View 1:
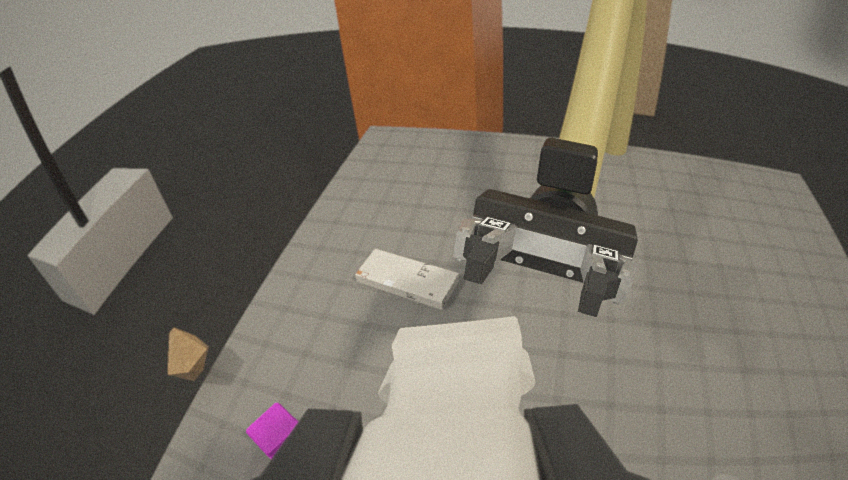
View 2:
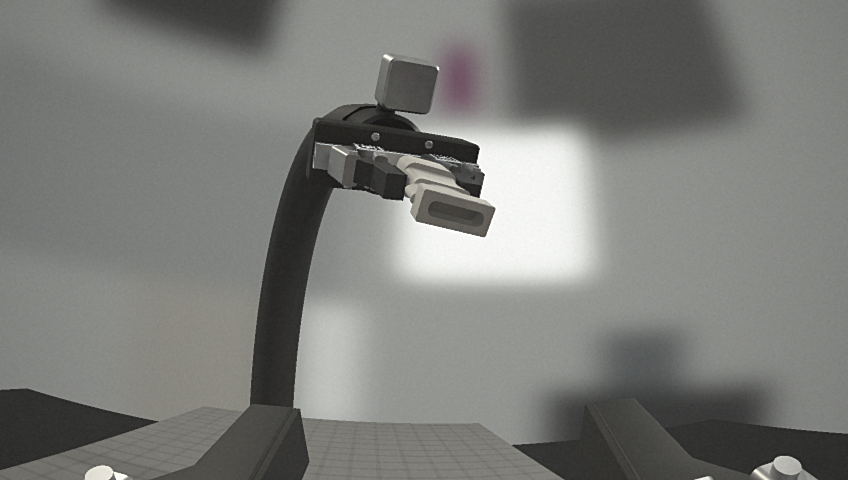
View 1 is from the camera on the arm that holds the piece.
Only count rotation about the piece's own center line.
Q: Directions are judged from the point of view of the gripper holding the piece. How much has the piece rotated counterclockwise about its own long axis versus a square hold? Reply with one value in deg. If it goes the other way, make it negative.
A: 7
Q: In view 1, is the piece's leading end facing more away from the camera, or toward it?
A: away
